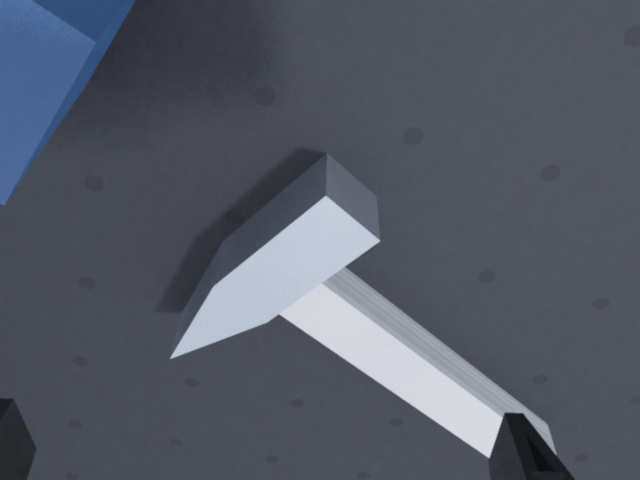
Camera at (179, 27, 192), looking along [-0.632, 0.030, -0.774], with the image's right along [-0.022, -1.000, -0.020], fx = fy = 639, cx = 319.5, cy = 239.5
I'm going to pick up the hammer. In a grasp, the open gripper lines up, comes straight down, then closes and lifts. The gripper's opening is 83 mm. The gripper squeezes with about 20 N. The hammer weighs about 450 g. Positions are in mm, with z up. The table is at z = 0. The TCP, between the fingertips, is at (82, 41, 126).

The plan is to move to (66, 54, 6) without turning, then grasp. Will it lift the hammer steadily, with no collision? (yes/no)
no

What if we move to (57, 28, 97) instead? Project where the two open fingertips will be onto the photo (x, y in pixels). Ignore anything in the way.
(158, 383) and (509, 393)

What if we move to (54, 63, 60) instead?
(65, 283) and (356, 292)

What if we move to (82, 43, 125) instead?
(12, 422) and (480, 435)

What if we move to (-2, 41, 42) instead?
(185, 364) and (415, 371)

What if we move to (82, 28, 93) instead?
(141, 294) and (525, 305)
